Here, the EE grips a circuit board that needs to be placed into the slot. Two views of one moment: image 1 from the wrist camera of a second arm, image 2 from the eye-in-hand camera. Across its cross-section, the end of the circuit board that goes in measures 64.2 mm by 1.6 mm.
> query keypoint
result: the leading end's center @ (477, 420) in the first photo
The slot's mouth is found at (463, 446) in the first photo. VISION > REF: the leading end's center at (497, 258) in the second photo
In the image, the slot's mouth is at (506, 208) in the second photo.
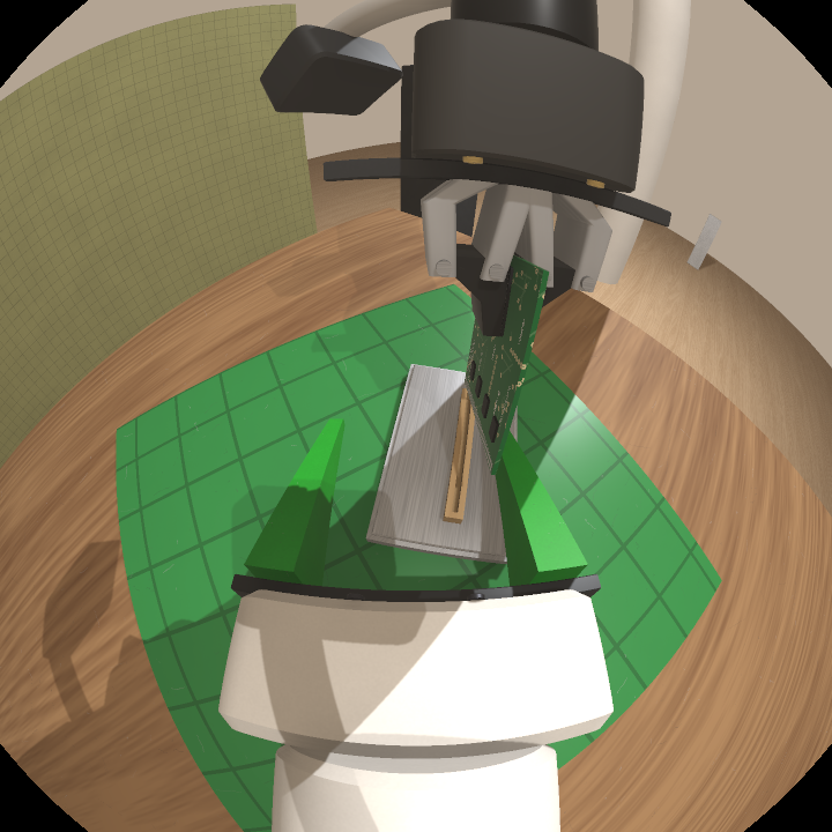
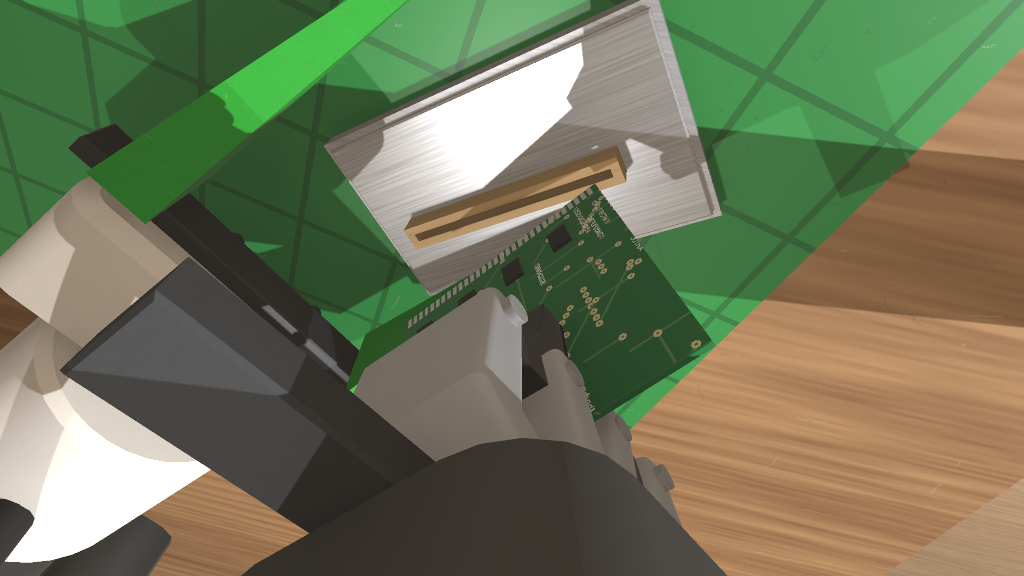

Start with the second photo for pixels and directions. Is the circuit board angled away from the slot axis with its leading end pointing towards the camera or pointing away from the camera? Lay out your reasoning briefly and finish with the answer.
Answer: Leading end at (497, 258)
10 mm back along its center line: (501, 276)
If it were straight, that would be at (488, 281)
The difference has a component of 7.3 px towards the camera
At about 2.98 px/mm, that's 7.3 / 2.98 = 2.4 mm
Its tail end leans asin(2.4 / 10) = 14° that way, so its leading end points away from the camera
Answer: away
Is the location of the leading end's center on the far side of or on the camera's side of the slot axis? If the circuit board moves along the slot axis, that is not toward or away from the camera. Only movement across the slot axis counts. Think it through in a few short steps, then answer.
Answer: The second photo: leading end at (497, 258), slot at (506, 208)
The first photo: leading end at (477, 420), slot at (463, 446)
Let g be the gap along the axis, d the offset away from the second photo's camera, and s the offset to the right in the second photo
s ≈ 2.3 mm
In the second photo it looks 13.3 mm out along the axis: 0.56 g + 0.83 d - 0.01 s = 13.3
In the first photo it looks 12.1 mm out along the axis: 0.51 g - 0.49 d + 0.71 s = 12.1
Solving: g = 21.8 mm, d = 1.3 mm
Answer: far side
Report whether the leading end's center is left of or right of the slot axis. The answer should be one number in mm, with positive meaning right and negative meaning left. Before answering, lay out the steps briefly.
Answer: Leading end at (497, 258), slot at (506, 208)
Gap along the axis ≈ 21.9 mm
Pushed straight in, it lands at (512, 214)
Its miss has a component of 7.7 px right
Scale that way ≈ 3.38 px/mm
Offset = 7.7 / 3.38 = 2.3 mm
Answer: 2.3
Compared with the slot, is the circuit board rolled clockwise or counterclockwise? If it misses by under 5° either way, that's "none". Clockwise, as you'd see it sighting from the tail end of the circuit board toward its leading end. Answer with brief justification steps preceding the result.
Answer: Across its leading end, its midline runs from (409, 322) to (592, 188)
Matched to the slot, that would run from (396, 308) to (602, 205)
So it's rolled about 11° counterclockwise
Answer: counterclockwise
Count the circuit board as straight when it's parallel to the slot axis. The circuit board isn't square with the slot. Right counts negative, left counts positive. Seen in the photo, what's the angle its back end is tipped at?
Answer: -14°
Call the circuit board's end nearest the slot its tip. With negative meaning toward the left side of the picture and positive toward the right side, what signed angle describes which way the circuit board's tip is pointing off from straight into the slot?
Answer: -14°
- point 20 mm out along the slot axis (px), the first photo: (470, 422)
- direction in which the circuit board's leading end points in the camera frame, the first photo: [-0.08, 0.82, 0.57]
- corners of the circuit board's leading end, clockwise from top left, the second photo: (407, 320), (590, 185), (594, 190), (411, 324)
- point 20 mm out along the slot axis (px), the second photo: (491, 247)
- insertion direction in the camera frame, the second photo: [0.18, -0.64, 0.75]
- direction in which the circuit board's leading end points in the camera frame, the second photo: [-0.13, -0.51, 0.85]
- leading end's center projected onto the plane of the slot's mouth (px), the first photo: (469, 446)
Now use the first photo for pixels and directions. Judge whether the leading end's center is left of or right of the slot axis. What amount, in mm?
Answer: right, 2.4 mm
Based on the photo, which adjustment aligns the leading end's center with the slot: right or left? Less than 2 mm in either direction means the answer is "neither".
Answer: left
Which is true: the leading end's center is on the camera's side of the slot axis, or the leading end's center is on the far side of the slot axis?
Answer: far side
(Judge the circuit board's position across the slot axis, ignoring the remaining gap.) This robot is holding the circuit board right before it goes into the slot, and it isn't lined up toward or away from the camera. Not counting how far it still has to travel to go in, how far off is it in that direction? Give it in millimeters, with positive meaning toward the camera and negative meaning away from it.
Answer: -1.1 mm
